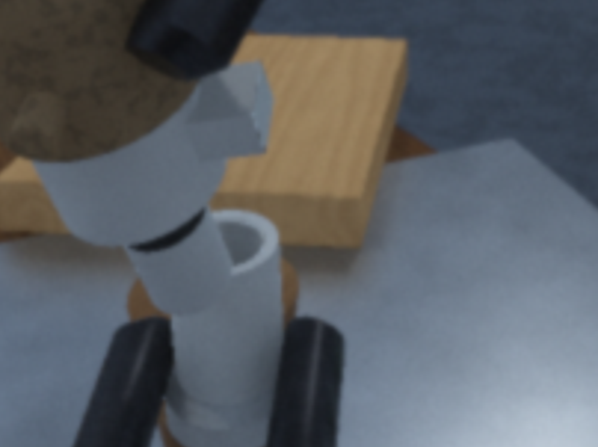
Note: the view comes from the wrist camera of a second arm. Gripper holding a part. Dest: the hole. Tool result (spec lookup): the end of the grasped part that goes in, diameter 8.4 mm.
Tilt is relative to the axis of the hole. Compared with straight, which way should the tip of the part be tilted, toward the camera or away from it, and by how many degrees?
Toward the camera, 14°
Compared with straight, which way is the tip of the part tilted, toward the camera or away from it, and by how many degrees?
Away from the camera, 14°
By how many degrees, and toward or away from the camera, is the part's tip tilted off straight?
14 degrees, away from the camera.
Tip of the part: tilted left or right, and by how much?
Right by 13°
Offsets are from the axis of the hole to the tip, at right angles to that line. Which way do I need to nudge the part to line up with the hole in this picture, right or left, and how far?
Right, 3.3 mm
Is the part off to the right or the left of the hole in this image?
The left
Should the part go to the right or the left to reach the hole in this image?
The right
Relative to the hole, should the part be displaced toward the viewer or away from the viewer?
Away from the viewer
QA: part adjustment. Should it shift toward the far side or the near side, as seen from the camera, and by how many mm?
Far side, 9.0 mm
